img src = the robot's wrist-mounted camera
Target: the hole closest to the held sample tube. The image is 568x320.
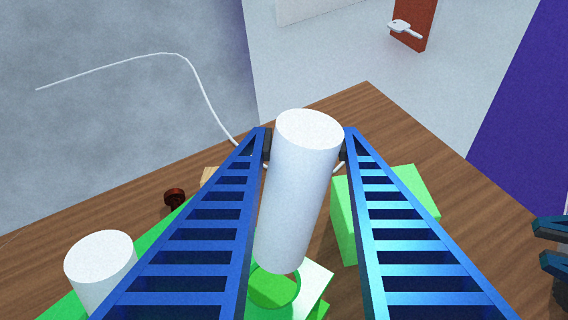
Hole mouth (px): (272, 281)
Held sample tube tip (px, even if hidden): (278, 252)
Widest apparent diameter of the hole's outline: 50 px
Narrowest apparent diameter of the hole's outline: 46 px
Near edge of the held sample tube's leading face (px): (277, 273)
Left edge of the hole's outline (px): (247, 280)
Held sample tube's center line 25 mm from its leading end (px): (287, 217)
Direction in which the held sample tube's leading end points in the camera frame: [-0.20, 0.79, 0.58]
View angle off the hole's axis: 31°
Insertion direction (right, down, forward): [-0.09, 0.80, 0.60]
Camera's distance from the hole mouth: 20.1 cm
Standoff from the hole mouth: 26 mm
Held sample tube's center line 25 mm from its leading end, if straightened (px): (281, 217)
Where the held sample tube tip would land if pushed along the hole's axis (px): (276, 281)
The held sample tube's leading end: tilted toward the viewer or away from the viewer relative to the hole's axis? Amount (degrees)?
1° toward
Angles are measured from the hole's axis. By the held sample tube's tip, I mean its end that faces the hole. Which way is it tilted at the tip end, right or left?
left
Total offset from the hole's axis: 2 mm
